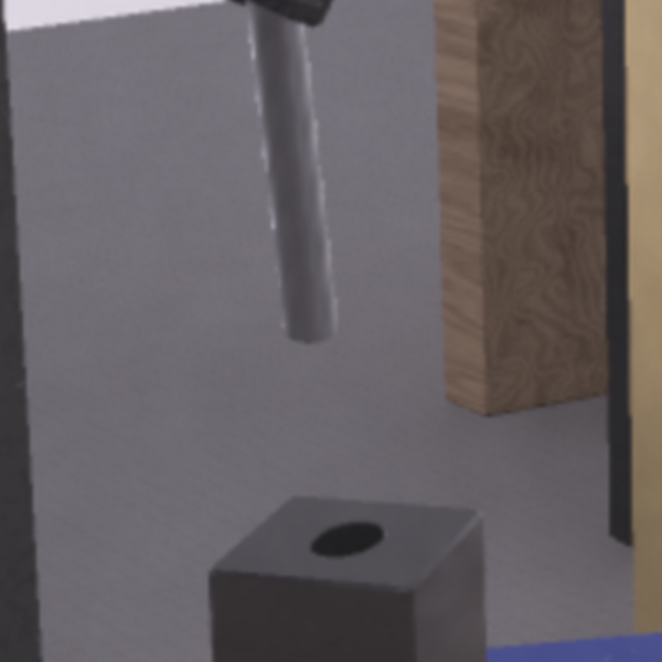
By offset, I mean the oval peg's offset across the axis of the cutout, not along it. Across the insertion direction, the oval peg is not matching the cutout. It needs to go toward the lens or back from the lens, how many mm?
Back from the lens, 7.5 mm.
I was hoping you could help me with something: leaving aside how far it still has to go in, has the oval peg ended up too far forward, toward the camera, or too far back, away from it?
forward
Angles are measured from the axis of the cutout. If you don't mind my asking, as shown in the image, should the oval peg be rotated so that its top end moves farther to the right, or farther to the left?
Its top end should move 4° farther to the right.
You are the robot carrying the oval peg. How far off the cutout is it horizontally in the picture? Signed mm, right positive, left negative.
-2.3 mm
